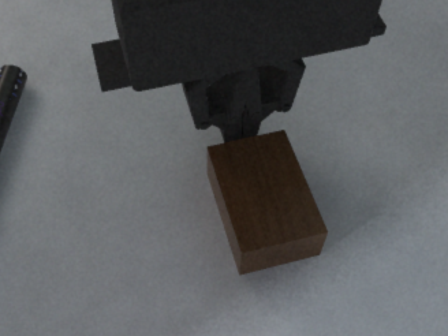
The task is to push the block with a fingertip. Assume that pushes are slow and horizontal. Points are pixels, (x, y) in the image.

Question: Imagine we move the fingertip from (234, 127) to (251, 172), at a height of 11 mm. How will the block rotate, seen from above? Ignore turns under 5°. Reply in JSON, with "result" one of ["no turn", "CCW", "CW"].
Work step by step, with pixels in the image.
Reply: In the image, it goes mostly down.
The center of mass is at (262, 200).
The push's line passes through the center of mass.
Pushing down, through the center of mass, slides it with almost no turn.
Answer: {"result": "no turn"}
